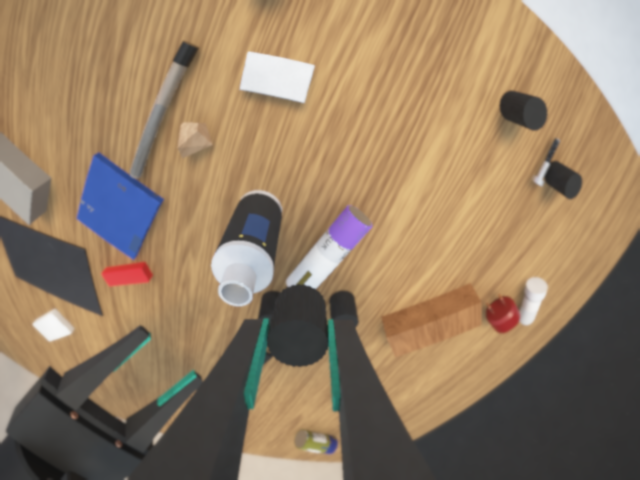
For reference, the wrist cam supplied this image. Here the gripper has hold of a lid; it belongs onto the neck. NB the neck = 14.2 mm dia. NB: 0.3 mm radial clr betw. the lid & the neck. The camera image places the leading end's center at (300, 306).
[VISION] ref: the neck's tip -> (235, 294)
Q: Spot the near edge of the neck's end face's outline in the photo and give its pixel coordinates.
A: (235, 281)
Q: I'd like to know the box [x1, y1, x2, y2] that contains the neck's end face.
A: [218, 280, 252, 306]
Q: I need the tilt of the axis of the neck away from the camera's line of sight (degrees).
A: 46.4°
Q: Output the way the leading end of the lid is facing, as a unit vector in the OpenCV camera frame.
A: [0.00, -0.31, 0.95]
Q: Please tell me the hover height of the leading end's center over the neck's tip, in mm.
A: 4.7 mm
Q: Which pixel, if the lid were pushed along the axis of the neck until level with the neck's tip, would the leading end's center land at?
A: (300, 297)
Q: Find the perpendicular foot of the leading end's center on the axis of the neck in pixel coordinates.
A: (232, 302)
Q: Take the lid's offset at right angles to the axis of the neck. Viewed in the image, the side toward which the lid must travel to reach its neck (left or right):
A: Left
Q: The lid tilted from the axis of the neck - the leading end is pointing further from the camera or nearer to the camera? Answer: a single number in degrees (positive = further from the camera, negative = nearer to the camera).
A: 14.8
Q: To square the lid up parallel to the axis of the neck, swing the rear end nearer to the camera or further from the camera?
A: Further
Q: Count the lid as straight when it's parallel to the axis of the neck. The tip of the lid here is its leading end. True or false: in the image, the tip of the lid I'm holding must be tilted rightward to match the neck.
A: False
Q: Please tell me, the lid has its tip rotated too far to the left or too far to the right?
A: Too far to the right.
